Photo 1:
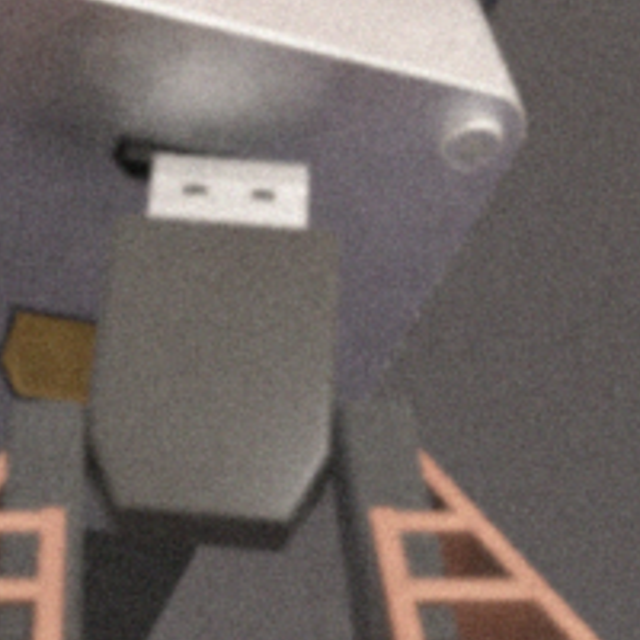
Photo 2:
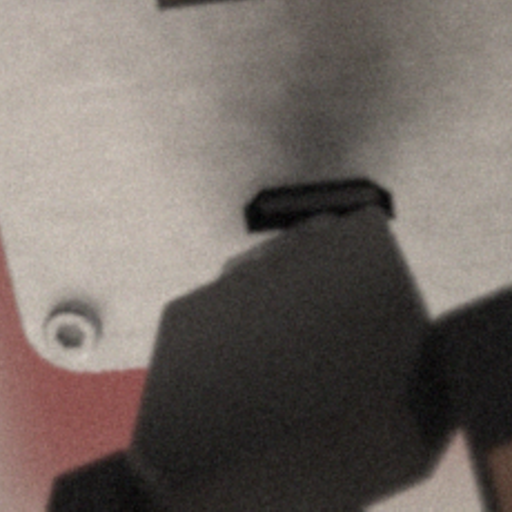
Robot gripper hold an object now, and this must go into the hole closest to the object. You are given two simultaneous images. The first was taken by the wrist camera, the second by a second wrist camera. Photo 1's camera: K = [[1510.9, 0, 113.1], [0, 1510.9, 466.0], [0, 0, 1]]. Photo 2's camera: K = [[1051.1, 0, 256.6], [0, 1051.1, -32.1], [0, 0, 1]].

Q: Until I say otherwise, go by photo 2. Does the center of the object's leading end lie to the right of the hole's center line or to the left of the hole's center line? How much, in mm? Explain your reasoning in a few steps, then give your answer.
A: Tip at (284, 257), hole at (317, 204)
Gap along the axis ≈ 3.8 mm
Pushed straight in, it lands at (287, 236)
Its miss has a component of 27.1 px to the left
Scale that way ≈ 10.65 px/mm
Offset = 27.1 / 10.65 = 2.5 mm
Final answer: 2.5 mm left
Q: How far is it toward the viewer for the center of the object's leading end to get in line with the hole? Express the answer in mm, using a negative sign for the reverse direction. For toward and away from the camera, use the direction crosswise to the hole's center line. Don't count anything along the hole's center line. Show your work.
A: Photo 2: tip at (284, 257), hole at (317, 204)
Photo 1: tip at (230, 175), hole at (182, 168)
Let g be the gap along the axis, d the offset away from photo 2's camera, and s the offset to the right in photo 2
s ≈ -2.5 mm
In photo 2 it looks 5.0 mm out along the axis: 0.46 g + 0.89 d + 0.02 s = 5.0
In photo 1 it looks 1.4 mm out along the axis: 0.61 g - 0.61 d - 0.51 s = 1.4
Solving: g = 3.9 mm, d = 3.7 mm
Final answer: 3.7
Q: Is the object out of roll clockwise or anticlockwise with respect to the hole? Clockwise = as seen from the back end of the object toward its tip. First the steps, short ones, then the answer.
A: Across its tip, its midline runs from (215, 290) to (353, 224)
Matched to the hole, that would run from (208, 269) to (360, 246)
So it's rolled about 17° anticlockwise
Final answer: anticlockwise
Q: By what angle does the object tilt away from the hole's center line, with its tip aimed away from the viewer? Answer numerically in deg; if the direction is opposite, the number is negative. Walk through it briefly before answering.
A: Tip at (284, 257)
30 mm back along its center line: (296, 412)
If it were straight, that would be at (255, 504)
The difference has a component of 87.3 px toward the viewer
At about 13.33 px/mm, that's 87.3 / 13.33 = 6.5 mm
Its back end leans asin(6.5 / 30) = 13° that way, so its tip points away from the viewer
Final answer: 13
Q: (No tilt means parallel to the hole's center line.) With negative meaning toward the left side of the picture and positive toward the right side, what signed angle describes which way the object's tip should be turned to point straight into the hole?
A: +4°
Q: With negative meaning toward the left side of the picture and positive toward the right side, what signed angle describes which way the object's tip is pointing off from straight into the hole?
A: -4°
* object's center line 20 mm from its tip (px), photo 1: (215, 344)
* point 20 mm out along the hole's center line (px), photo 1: (204, 309)
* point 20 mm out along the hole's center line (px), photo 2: (308, 330)
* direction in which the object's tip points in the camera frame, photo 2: [0.00, -0.05, 1.00]
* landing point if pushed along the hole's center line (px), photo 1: (225, 150)
